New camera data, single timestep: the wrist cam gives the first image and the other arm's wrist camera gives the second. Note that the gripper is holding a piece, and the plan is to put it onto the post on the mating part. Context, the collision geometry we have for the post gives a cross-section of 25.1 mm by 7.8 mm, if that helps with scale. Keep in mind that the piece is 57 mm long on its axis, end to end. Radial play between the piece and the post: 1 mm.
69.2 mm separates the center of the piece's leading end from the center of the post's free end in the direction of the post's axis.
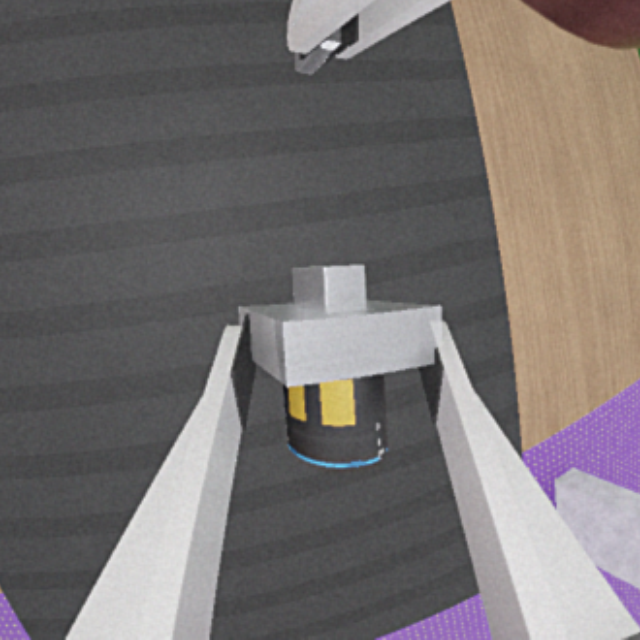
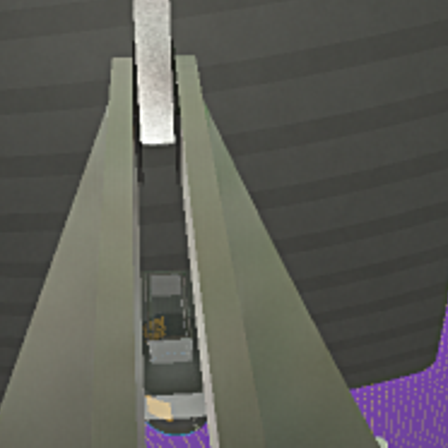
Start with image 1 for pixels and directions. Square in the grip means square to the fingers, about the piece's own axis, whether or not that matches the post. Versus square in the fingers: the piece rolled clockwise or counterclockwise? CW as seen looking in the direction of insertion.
clockwise
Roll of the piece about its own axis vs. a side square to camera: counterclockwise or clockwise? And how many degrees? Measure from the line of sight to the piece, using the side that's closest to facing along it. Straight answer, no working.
clockwise, 21 degrees
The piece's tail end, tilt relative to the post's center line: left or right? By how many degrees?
right, 1 degree
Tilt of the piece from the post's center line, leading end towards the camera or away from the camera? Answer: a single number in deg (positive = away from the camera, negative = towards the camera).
-1
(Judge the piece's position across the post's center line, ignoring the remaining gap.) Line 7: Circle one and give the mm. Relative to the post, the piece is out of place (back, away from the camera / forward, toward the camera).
Forward, toward the camera, 3 mm
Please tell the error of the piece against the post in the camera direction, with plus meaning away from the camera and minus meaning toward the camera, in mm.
-3 mm
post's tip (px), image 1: [316, 62]
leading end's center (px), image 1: [325, 266]
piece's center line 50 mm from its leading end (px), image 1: [335, 422]
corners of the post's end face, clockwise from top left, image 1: [322, 48], [333, 49], [312, 74], [301, 73]
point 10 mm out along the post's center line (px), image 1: [317, 88]
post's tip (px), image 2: [156, 123]
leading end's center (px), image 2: [167, 304]
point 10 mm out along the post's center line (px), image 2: [158, 154]
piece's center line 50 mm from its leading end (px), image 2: [174, 383]
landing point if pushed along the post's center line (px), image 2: [156, 129]
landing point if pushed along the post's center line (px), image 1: [319, 58]
